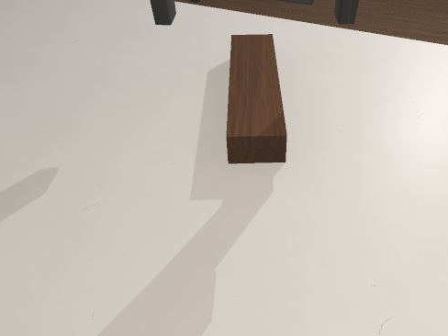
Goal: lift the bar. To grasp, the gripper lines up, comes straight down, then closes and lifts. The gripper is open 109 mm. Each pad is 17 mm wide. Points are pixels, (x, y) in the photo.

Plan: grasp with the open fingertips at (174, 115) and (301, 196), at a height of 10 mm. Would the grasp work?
No.
